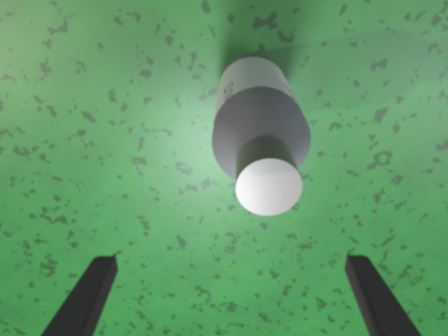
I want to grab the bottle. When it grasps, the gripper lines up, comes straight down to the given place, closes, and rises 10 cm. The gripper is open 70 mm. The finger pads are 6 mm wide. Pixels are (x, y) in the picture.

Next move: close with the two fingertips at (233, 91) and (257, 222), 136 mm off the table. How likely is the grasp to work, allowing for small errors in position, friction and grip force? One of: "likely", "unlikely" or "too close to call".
too close to call
